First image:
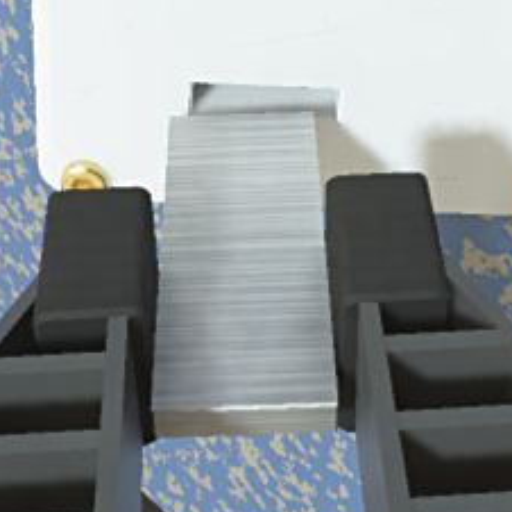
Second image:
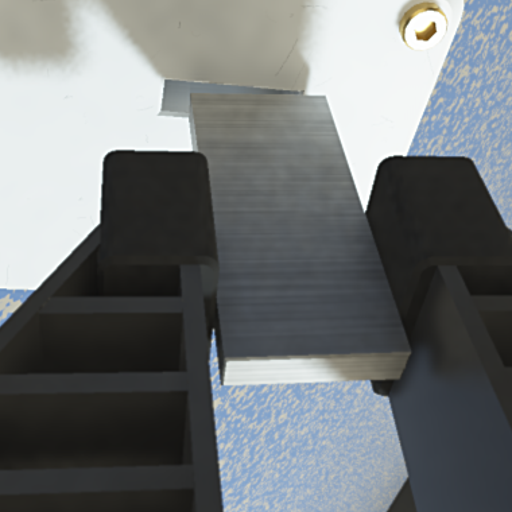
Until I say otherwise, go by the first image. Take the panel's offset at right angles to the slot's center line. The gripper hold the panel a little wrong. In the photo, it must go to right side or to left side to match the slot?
Right side
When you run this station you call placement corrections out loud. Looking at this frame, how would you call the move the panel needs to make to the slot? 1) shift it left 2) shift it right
2
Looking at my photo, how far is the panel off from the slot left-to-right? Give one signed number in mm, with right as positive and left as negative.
-3 mm
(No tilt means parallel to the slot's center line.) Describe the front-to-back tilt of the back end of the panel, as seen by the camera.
Leaning toward the camera
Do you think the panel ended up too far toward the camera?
No
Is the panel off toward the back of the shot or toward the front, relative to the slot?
Toward the back
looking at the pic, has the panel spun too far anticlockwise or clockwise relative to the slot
anticlockwise
